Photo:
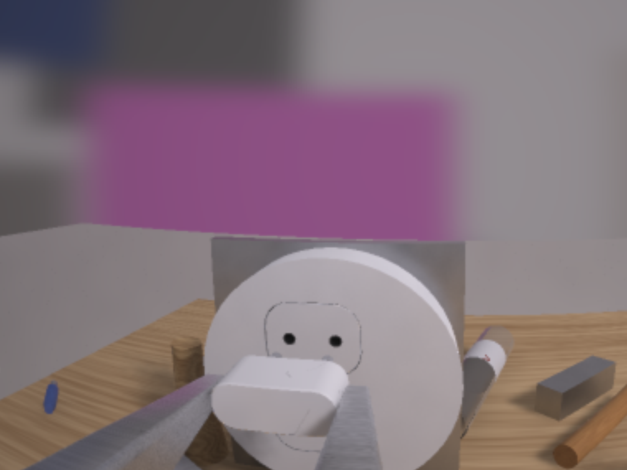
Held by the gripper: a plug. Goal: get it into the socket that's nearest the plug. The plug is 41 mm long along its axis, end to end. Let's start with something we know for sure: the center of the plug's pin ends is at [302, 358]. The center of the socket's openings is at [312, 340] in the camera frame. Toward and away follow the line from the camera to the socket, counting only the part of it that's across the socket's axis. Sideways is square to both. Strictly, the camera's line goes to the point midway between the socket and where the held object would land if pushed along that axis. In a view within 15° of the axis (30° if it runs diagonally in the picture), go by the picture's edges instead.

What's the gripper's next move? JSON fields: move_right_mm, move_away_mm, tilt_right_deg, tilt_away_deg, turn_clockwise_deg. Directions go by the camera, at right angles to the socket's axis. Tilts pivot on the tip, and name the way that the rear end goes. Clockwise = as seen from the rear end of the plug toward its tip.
{"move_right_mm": -0.2, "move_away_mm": 0.4, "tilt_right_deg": 0, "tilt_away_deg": 0, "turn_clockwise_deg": 0}
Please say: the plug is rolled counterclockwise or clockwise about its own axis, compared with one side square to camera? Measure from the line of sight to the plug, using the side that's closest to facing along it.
Counterclockwise
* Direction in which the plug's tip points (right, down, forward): [0.00, 0.00, 1.00]
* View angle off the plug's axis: 27 deg
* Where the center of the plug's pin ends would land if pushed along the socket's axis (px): [313, 339]
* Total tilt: 0 deg
